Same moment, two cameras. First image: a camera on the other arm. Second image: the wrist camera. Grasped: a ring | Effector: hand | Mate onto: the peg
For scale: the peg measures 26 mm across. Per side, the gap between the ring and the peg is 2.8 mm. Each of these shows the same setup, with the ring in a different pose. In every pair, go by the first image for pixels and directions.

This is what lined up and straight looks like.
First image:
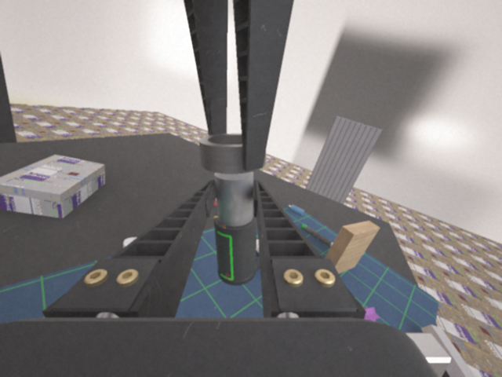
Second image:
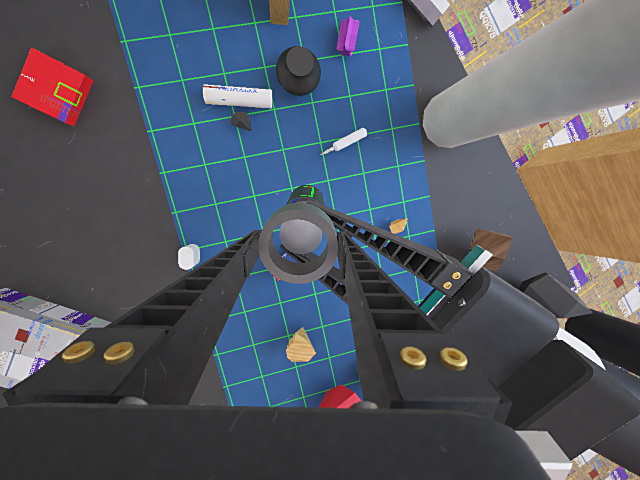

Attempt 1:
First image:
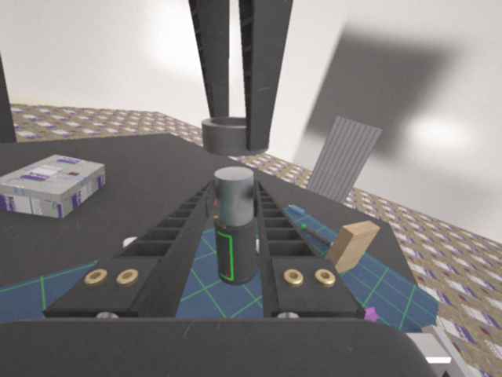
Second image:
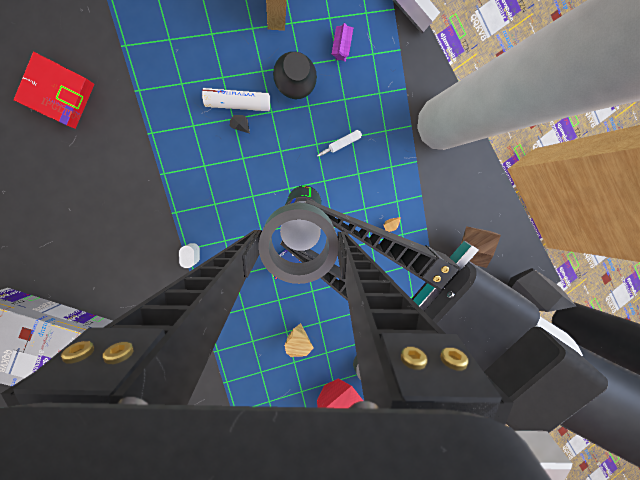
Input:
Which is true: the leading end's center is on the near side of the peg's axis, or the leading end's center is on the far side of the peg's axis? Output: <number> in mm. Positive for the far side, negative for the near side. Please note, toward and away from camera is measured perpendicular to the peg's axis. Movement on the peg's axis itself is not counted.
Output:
0.9
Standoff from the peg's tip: 17.6 mm

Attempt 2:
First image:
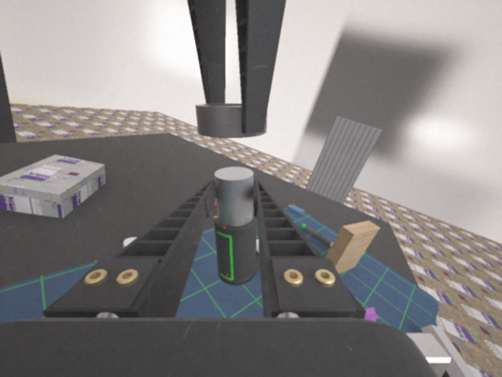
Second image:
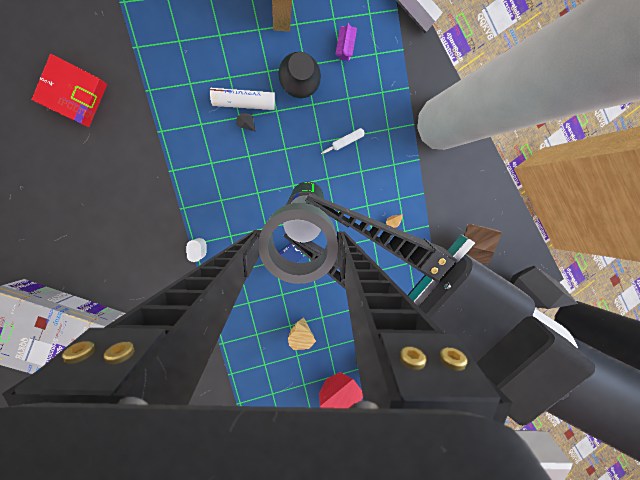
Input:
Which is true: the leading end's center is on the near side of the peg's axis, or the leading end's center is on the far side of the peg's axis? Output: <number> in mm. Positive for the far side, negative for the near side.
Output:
0.0
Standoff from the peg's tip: 27.0 mm

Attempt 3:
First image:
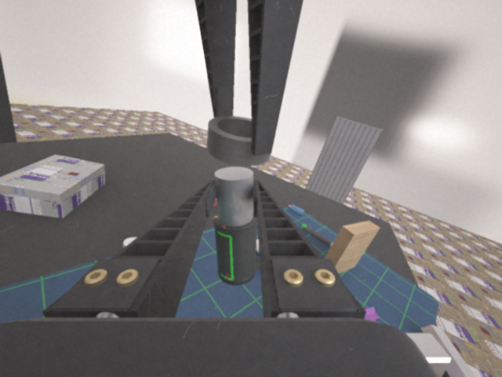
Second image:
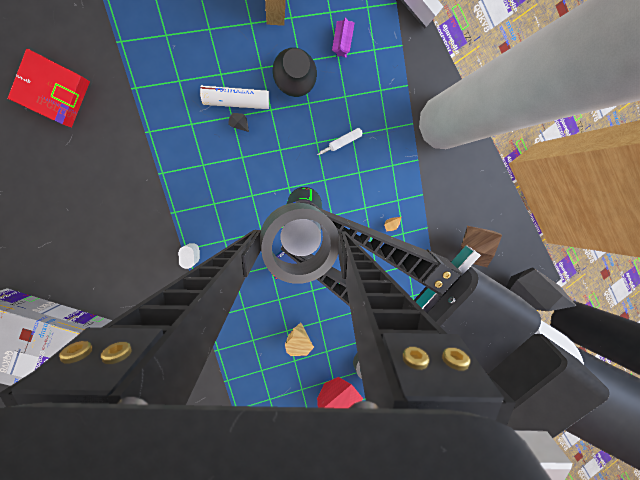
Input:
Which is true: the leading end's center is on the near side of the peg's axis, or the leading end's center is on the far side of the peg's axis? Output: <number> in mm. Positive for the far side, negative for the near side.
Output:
4.0
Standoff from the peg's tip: 14.4 mm
